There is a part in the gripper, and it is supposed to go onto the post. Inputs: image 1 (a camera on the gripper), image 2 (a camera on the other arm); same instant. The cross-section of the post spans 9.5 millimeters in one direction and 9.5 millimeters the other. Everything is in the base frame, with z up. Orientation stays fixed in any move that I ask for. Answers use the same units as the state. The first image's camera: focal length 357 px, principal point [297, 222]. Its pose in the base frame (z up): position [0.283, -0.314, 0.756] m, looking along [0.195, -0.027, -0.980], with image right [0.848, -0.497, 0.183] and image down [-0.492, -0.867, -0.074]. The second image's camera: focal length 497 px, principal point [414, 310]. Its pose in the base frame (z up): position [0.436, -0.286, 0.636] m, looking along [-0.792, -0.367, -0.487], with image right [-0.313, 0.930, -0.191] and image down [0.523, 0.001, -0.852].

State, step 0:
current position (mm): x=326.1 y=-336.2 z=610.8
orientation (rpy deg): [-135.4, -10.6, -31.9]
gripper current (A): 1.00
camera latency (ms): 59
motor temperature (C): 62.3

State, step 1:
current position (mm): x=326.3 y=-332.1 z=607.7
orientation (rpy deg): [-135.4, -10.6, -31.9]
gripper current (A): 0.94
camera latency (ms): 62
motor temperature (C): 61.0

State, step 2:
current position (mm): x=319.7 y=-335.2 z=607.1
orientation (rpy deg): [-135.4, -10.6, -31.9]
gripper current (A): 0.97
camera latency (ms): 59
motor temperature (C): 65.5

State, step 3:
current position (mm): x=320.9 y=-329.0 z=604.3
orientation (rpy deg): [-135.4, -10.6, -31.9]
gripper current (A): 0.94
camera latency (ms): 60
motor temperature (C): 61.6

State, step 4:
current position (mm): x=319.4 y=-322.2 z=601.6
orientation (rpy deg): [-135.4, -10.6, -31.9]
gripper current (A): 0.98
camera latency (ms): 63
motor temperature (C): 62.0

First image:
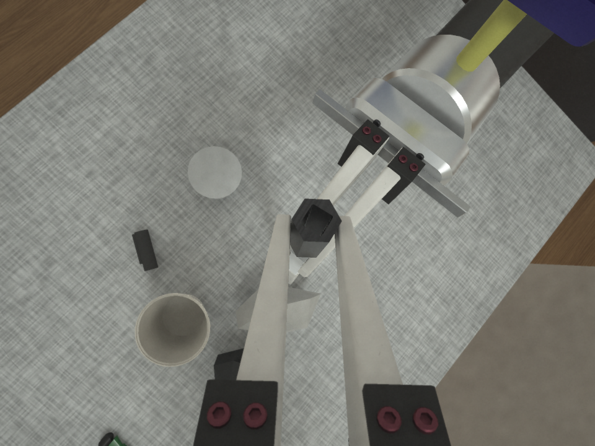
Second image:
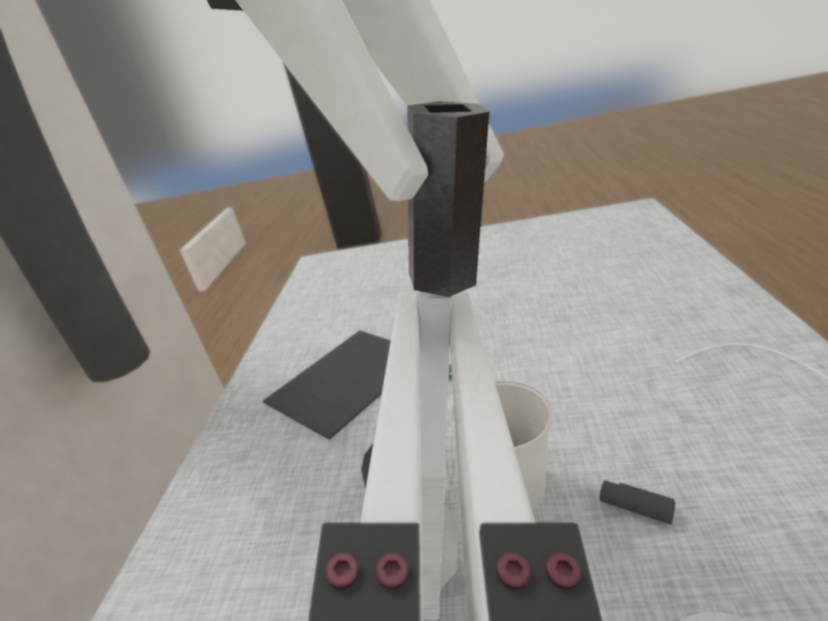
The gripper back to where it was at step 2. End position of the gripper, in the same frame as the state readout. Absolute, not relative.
x=319.7 y=-335.2 z=607.1
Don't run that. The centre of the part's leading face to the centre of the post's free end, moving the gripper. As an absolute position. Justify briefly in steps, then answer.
Now at x=319.4 y=-322.2 z=601.6
Move by x=-3.3 y=-3.8 z=-5.0
x: 319.4 - 3.3 = 316.1
y: -322.2 - 3.8 = -326.0
z: 601.6 - 5.0 = 596.6
Final answer: x=316.1 y=-326.0 z=596.6
